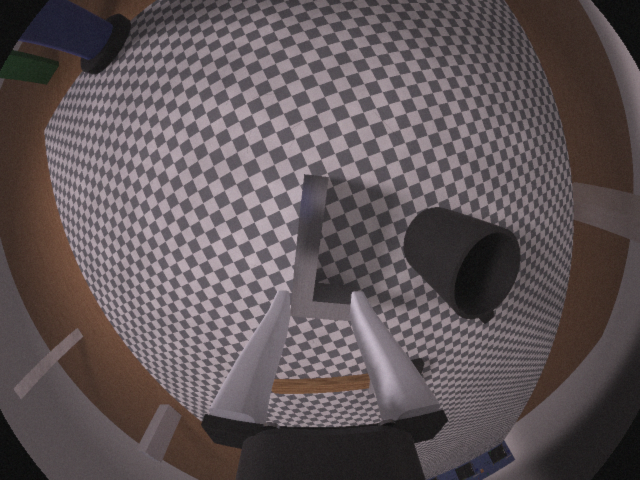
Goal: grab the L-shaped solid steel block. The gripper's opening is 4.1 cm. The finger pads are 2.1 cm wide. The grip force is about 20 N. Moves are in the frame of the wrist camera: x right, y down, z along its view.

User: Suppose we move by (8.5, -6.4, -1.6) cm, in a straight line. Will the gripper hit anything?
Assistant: Yes

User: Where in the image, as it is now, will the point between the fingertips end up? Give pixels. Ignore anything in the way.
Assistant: (449, 210)

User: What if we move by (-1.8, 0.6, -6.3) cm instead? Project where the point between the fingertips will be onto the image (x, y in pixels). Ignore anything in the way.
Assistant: (277, 358)

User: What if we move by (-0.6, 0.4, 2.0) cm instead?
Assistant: (312, 302)

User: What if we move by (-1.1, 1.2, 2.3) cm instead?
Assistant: (306, 311)

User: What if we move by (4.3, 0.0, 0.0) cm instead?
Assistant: (382, 303)

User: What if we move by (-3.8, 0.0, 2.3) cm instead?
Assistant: (272, 295)

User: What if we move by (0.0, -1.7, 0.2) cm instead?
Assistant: (320, 280)

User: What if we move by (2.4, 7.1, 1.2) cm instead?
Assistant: (349, 379)
